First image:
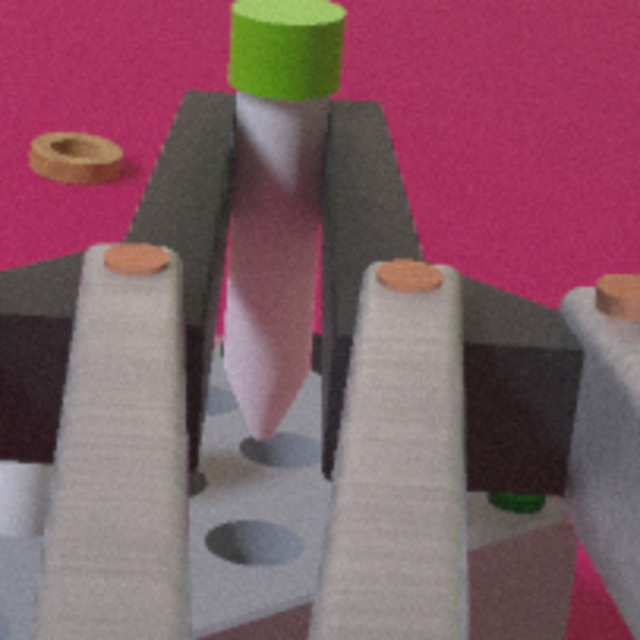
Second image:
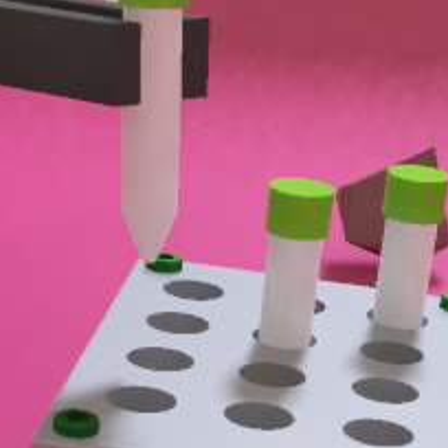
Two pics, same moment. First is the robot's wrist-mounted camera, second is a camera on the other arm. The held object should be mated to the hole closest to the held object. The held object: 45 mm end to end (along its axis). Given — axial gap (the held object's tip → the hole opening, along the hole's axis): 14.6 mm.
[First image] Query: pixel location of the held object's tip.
(262, 435)
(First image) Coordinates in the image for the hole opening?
(254, 542)
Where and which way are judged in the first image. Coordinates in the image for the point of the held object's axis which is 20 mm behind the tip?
(273, 256)
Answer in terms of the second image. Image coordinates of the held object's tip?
(148, 261)
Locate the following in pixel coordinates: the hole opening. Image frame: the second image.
(160, 359)
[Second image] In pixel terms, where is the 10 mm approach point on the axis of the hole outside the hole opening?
(165, 298)
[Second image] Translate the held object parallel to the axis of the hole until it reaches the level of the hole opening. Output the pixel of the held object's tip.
(141, 350)
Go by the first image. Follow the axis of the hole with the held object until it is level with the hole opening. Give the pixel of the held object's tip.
(253, 562)
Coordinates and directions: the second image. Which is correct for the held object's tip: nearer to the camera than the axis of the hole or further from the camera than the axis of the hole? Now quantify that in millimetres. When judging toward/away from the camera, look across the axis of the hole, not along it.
further, 3 mm
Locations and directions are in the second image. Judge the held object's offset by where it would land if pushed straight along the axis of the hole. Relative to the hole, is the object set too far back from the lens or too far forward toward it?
Too far back from the lens, 3 mm.
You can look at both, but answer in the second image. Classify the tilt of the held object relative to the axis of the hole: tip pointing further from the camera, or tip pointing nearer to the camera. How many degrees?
nearer, 4°
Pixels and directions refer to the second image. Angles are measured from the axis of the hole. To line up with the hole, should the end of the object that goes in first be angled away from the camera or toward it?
away
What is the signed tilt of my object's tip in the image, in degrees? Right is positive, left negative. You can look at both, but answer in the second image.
4°
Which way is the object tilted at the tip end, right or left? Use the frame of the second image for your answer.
Right
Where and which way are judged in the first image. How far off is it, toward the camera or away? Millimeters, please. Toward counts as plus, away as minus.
+4 mm
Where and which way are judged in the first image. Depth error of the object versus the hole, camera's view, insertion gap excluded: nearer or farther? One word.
nearer
